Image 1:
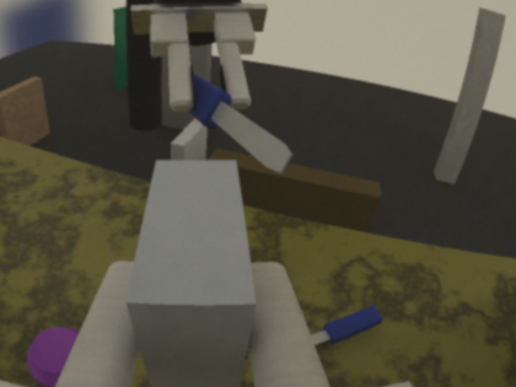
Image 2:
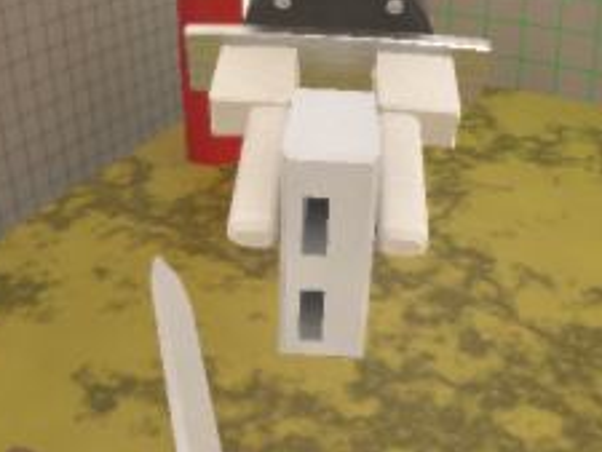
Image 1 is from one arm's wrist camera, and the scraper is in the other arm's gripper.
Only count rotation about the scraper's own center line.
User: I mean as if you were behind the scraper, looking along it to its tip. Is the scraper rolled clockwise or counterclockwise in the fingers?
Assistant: Counterclockwise
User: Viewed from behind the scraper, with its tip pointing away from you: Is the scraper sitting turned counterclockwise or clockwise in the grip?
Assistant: Counterclockwise
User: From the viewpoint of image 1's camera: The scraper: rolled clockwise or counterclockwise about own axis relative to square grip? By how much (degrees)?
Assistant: 30.5° clockwise
